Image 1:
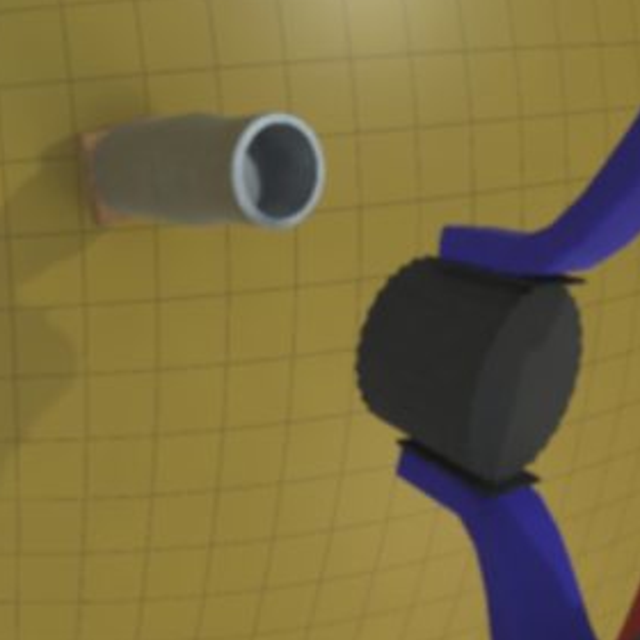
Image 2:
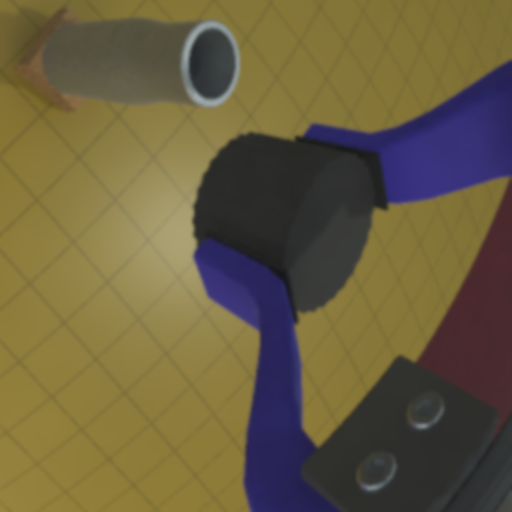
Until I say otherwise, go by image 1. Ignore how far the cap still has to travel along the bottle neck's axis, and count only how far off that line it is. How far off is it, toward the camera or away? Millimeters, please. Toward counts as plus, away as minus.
-17.9 mm
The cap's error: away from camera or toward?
Away from the camera.
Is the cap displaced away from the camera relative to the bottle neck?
Yes
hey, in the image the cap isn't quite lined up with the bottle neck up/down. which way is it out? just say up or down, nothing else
down
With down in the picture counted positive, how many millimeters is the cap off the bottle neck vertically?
25.6 mm
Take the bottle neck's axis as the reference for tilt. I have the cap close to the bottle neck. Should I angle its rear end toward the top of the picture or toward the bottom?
Top
